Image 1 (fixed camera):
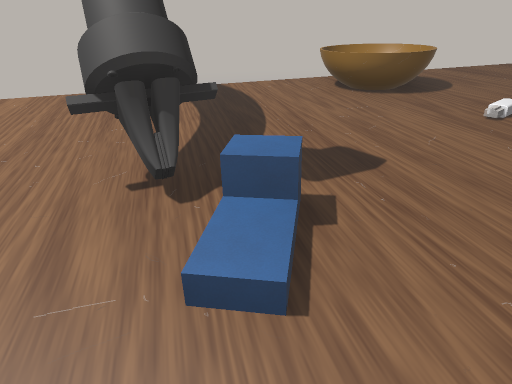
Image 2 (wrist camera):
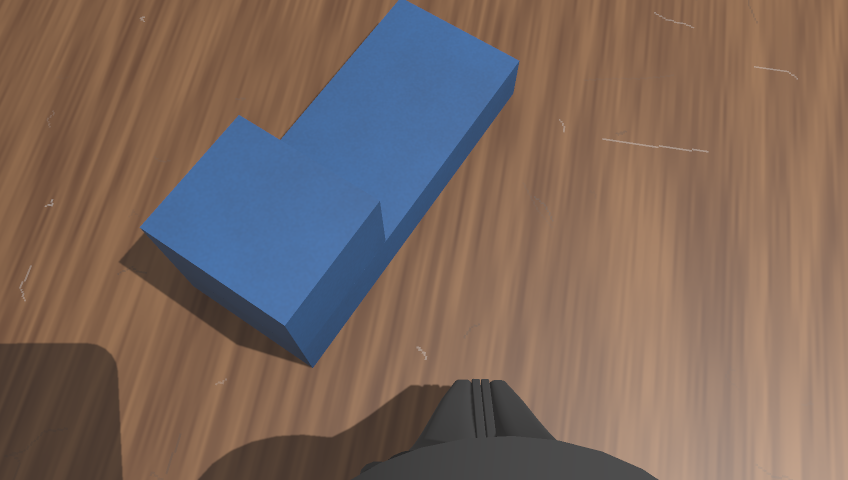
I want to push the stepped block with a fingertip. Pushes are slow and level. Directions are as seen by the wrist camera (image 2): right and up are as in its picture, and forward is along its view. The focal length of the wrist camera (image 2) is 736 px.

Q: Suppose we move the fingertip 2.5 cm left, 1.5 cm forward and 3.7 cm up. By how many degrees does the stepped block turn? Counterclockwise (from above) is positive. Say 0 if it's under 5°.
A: 0
